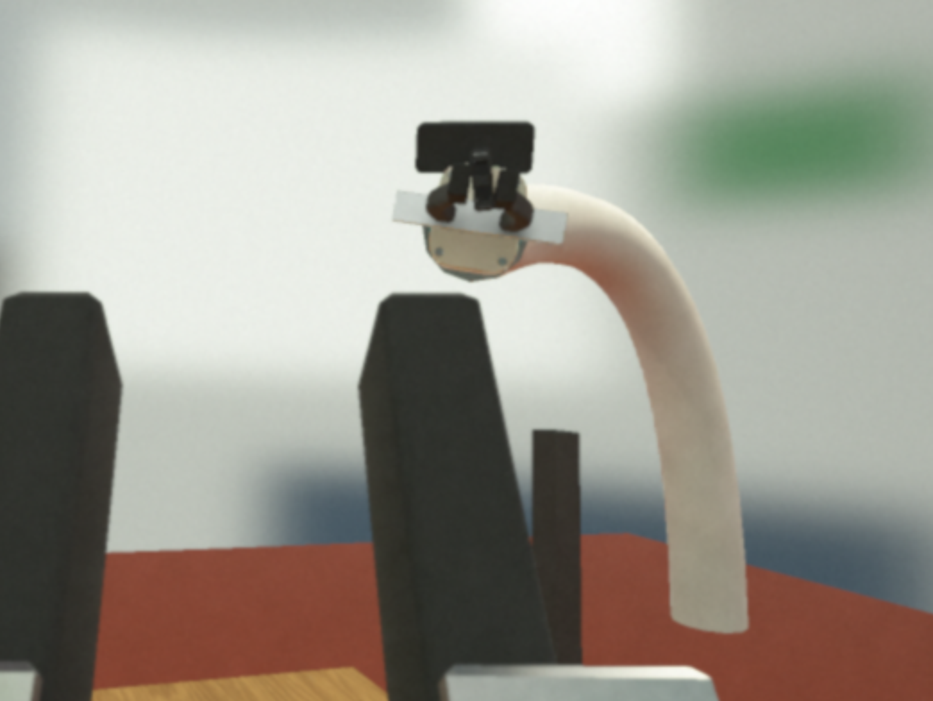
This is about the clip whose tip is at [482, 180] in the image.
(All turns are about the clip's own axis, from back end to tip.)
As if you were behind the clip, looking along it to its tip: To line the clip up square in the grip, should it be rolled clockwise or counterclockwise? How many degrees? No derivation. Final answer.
counterclockwise, 13.3°
